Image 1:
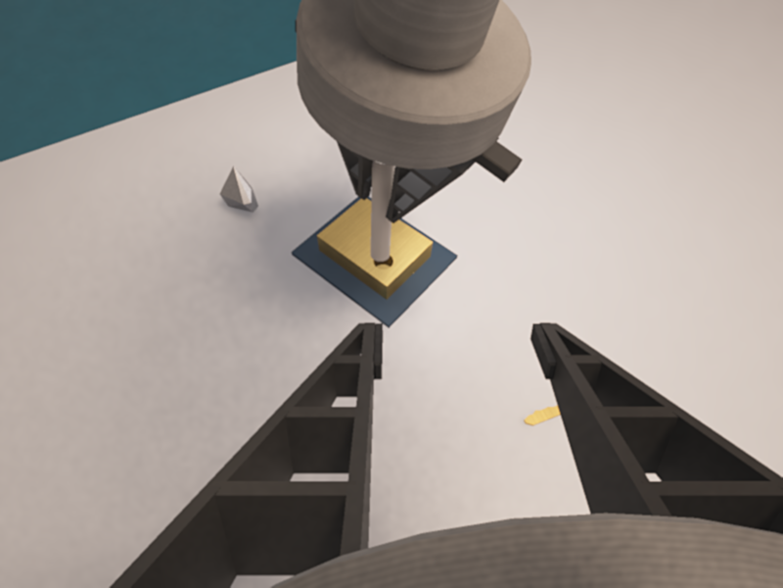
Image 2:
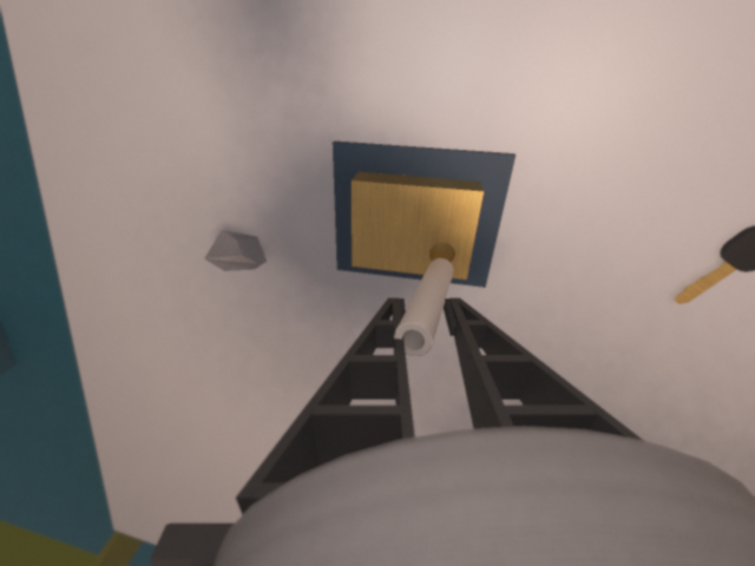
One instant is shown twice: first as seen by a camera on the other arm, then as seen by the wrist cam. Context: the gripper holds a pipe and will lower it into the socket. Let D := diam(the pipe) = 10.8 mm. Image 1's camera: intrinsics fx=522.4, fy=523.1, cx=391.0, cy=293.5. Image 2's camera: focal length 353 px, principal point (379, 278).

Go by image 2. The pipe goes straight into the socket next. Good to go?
Not yet. Tilt the pipe's rear end 6° right and 11° farther from the camera, pivoting on its leading end. Move the pipe 3 mm closer to the camera. Then push it straight in.
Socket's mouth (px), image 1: (383, 261)
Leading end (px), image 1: (380, 254)
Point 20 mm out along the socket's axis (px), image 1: (383, 239)
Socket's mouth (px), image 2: (442, 254)
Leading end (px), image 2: (440, 270)
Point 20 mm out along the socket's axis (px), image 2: (440, 276)
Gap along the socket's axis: 9 mm
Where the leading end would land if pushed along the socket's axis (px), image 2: (441, 260)
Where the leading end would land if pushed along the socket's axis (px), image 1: (379, 264)
